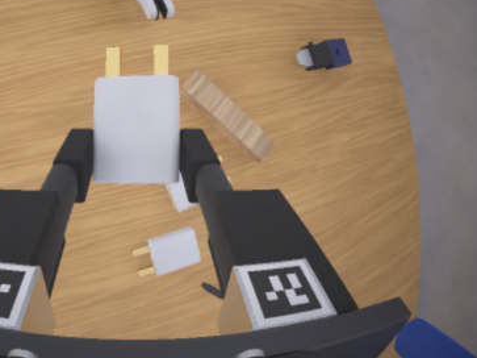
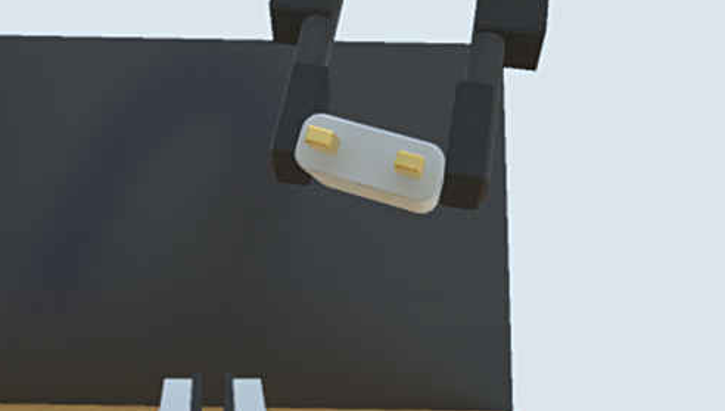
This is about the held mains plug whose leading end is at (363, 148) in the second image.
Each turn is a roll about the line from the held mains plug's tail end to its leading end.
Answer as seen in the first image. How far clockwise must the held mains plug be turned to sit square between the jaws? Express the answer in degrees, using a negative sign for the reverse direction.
8
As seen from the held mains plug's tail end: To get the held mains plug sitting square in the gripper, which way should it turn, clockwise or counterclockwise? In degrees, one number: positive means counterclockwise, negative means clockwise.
-8
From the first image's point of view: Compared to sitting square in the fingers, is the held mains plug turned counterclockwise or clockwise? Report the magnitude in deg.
Counterclockwise, 8°
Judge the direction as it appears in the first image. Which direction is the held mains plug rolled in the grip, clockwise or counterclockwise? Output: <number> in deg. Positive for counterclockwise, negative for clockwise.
8
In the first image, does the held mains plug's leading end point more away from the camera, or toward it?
Away
